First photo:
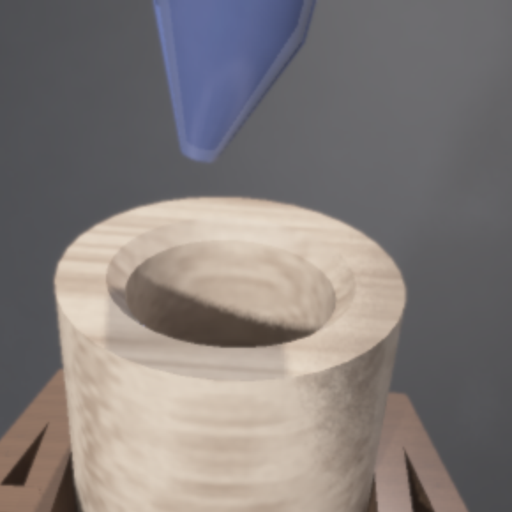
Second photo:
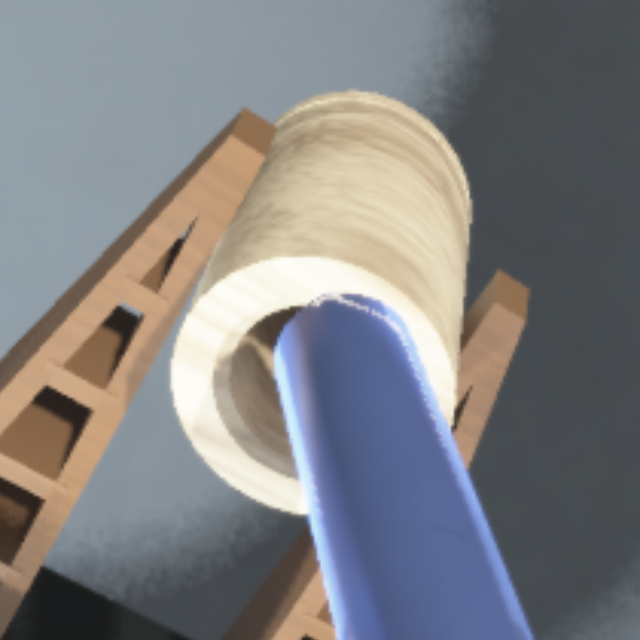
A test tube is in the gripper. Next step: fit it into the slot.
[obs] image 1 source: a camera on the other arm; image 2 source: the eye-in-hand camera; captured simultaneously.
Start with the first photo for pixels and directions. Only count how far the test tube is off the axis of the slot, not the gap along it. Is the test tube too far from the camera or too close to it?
Too far from the camera, by 9 mm.

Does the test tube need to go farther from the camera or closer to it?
Closer to the camera, by 9 mm.

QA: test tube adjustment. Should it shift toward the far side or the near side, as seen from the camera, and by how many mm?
Near side, 9 mm

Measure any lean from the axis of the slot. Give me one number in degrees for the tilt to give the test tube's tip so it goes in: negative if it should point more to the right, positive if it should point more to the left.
-12°

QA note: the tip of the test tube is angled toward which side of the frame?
Left

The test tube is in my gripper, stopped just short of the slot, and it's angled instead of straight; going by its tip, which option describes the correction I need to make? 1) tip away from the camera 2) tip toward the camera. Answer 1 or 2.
1

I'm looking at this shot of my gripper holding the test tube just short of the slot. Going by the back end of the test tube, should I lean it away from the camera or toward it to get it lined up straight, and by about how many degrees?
Toward the camera, 6°

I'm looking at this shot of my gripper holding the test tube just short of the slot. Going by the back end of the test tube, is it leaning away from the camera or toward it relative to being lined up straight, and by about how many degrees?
Away from the camera, 6°

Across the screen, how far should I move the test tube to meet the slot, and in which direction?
2 mm to the right
